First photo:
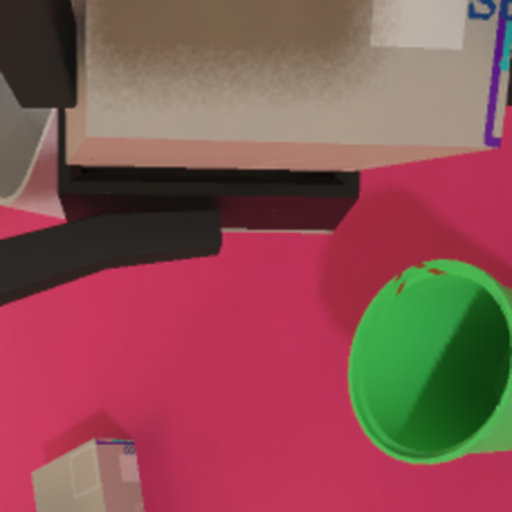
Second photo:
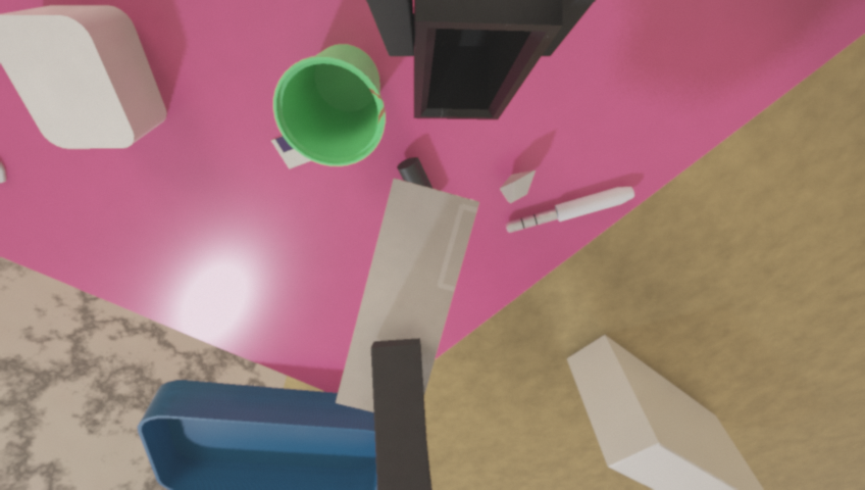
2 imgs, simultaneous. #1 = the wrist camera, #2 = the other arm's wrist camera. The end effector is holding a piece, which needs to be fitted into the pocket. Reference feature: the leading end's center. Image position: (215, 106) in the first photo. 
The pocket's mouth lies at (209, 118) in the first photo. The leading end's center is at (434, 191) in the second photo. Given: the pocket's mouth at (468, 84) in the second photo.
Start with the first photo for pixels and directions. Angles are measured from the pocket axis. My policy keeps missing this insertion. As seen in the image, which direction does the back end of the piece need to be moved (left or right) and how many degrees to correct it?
Left, 10.0 degrees
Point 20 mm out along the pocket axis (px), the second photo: (468, 159)
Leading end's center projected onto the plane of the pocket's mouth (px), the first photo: (204, 167)
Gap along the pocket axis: 29 mm
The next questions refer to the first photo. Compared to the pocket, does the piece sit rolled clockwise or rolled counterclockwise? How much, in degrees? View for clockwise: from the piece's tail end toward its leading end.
1.1° counterclockwise
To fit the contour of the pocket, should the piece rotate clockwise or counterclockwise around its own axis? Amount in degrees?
1.1° clockwise
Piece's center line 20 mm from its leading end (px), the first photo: (243, 89)
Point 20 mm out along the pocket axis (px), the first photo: (217, 71)
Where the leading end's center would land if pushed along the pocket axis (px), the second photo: (434, 82)
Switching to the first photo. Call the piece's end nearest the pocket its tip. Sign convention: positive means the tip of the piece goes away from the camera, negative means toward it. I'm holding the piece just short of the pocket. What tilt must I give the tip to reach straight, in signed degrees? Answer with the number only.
-13.6
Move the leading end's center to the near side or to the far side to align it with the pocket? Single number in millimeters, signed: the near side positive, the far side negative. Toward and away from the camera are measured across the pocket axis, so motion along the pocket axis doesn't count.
-9
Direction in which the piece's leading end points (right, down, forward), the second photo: [0.26, -0.96, -0.11]
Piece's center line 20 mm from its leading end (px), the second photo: (414, 263)
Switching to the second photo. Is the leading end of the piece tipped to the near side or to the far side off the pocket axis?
Near side
